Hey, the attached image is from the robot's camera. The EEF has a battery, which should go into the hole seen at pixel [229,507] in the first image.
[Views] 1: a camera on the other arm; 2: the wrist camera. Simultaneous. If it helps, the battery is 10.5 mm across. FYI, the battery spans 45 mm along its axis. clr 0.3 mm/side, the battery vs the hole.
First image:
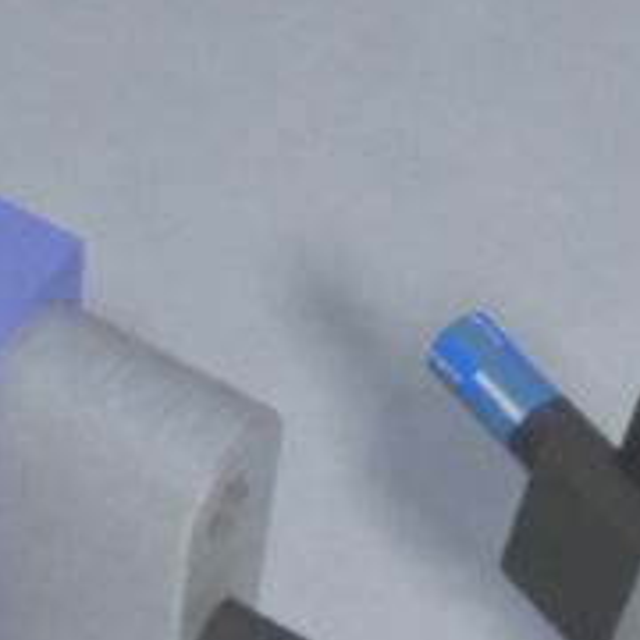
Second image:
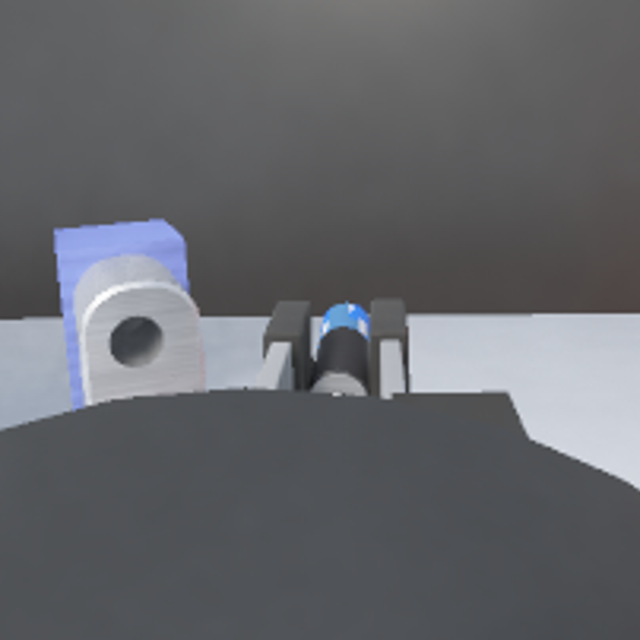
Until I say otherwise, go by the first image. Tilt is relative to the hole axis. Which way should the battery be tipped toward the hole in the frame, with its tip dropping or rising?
dropping
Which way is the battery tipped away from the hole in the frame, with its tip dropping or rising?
rising
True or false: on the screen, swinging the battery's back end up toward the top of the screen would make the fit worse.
False
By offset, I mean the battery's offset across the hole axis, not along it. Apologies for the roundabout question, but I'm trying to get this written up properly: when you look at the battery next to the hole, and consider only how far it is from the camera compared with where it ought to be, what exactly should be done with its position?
Move it closer to the camera
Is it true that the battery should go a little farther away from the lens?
No
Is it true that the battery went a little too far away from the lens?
Yes
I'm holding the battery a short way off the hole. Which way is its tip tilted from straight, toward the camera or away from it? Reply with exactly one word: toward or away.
away
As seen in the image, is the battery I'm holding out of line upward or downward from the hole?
upward
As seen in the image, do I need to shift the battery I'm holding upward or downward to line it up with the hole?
downward
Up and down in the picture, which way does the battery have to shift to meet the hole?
Down
